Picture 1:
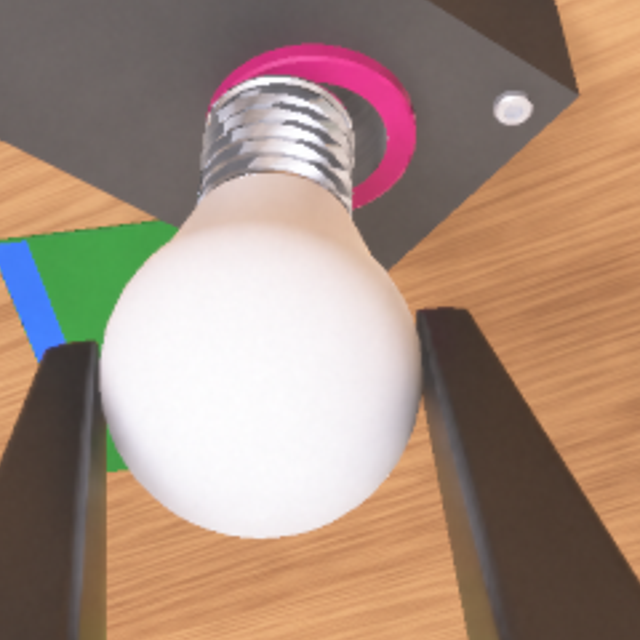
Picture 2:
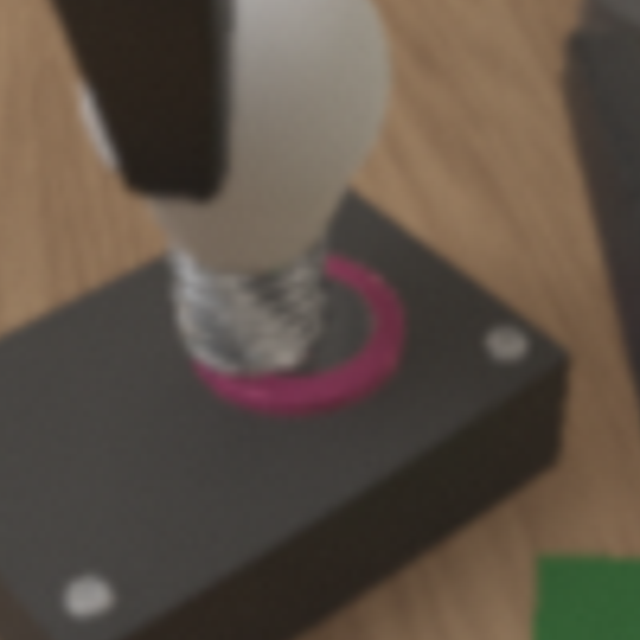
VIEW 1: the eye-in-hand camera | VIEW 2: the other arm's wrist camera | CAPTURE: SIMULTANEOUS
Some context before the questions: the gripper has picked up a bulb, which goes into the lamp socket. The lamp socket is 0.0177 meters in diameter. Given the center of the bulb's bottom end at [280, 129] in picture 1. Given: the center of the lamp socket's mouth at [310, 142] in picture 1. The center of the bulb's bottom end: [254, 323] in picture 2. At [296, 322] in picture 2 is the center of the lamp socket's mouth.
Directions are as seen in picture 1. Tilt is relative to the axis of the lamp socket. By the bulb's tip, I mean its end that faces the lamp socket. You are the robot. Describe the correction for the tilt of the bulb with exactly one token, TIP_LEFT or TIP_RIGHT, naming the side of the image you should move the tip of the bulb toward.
TIP_LEFT
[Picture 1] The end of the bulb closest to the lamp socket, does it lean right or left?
It leans right.
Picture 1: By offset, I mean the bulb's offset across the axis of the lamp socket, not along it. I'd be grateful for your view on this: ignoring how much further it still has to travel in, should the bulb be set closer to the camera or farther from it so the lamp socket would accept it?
farther
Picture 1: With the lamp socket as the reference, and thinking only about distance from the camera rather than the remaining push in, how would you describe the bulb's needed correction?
Further from the camera
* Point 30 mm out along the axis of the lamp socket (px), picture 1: [318, 335]
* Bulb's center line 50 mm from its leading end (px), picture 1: [252, 495]
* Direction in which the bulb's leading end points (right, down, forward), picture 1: [0.05, -0.69, 0.72]
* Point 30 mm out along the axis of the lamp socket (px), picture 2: [289, 113]
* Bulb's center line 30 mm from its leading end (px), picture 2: [238, 122]
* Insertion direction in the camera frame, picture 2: [0.04, 0.85, 0.52]
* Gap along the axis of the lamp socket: 2.2 mm
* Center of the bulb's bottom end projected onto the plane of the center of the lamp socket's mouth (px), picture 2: [255, 337]
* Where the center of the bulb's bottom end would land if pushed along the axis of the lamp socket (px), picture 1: [280, 116]
